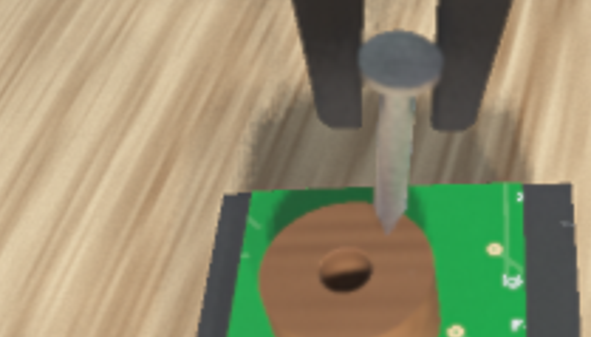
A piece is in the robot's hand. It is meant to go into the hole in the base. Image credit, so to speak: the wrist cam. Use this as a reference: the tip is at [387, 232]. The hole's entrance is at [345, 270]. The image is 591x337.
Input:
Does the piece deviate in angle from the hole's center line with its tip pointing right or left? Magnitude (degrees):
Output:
left, 8°
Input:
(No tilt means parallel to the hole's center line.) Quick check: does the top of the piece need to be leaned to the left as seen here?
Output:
Yes.
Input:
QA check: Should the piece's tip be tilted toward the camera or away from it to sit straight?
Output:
The tip should be tilted 6° toward the camera.
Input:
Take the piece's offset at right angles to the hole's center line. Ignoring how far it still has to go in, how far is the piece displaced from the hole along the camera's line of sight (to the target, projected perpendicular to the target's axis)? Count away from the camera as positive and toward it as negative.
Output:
+3 mm
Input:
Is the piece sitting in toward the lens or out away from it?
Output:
out
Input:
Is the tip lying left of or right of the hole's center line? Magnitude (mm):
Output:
right, 5 mm
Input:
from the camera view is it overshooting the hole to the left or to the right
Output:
to the right
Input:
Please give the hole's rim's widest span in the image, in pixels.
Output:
53 px
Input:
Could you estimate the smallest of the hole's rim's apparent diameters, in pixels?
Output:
42 px
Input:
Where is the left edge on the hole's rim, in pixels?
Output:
[319, 275]
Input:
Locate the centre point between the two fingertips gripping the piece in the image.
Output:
[396, 123]
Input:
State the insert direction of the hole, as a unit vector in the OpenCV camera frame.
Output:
[0.13, 0.54, 0.83]
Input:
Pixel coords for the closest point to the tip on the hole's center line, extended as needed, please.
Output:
[343, 263]
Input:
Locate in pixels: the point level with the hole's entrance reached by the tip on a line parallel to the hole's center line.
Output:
[388, 239]
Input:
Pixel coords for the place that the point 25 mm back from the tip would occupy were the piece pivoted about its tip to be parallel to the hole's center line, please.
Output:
[357, 63]
